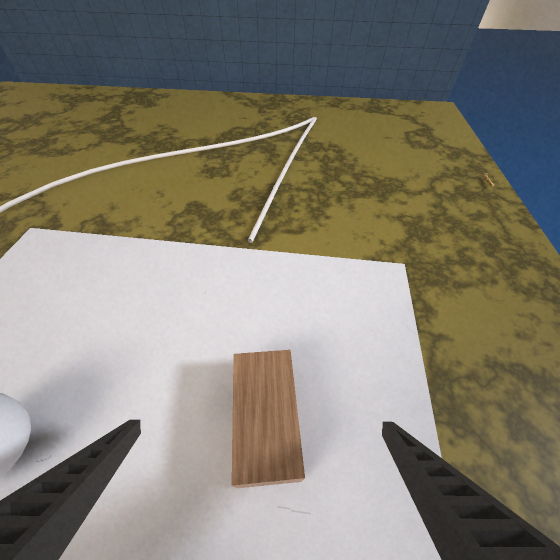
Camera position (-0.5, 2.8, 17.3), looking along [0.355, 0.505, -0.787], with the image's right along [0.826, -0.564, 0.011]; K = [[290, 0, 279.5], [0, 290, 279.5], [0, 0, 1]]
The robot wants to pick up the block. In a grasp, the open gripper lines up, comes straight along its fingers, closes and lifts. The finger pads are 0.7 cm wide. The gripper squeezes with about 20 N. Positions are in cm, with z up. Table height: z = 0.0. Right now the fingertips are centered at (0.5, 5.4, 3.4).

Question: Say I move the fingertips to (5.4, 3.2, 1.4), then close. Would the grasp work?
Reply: No.

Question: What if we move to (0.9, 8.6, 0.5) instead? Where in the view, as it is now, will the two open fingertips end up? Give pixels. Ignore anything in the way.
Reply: (148, 381) and (331, 383)

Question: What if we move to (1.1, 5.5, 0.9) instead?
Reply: (168, 428) and (374, 430)

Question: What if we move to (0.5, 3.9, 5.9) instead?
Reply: (127, 449) and (435, 452)
